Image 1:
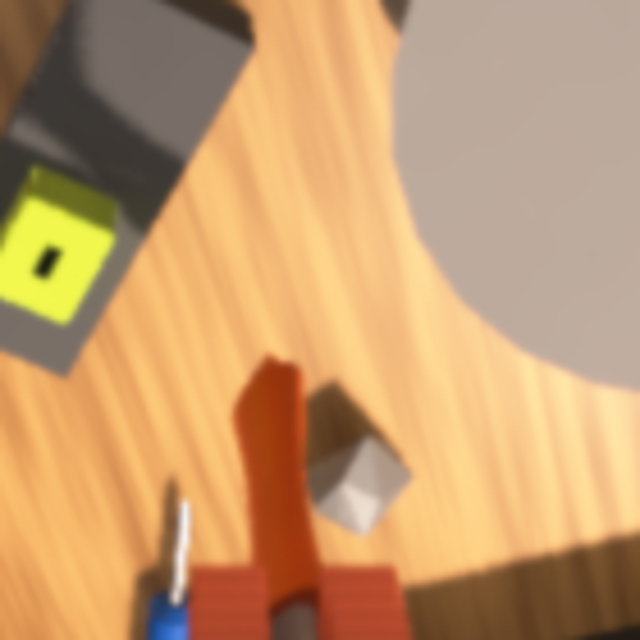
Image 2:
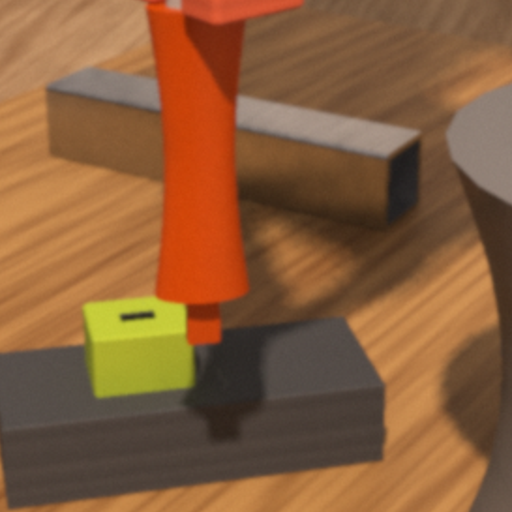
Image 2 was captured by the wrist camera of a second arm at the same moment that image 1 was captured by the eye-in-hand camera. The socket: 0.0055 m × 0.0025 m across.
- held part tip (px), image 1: (264, 366)
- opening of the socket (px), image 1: (47, 262)
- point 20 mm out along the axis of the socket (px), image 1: (33, 334)
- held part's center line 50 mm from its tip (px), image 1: (288, 618)
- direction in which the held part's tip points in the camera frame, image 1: [0.00, -0.41, 0.91]
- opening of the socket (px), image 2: (137, 315)
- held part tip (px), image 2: (203, 341)
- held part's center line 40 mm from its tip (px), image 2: (198, 89)
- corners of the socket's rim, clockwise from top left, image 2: (120, 314), (152, 311), (154, 317), (122, 320)
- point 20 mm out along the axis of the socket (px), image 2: (133, 209)
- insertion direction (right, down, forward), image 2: [-0.02, 0.91, 0.42]
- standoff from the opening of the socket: 11.7 mm
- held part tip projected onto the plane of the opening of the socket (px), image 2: (204, 407)
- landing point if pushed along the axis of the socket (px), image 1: (260, 324)
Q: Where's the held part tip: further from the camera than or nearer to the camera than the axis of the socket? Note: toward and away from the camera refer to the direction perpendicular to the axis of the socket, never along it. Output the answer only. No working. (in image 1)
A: further
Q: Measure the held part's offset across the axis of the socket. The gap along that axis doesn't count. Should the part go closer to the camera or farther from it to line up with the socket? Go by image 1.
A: Closer
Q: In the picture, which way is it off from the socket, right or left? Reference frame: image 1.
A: right
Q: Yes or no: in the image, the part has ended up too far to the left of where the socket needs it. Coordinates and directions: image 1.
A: No
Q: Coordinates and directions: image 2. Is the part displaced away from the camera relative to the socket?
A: No
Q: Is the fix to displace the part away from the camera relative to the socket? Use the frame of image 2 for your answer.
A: Yes
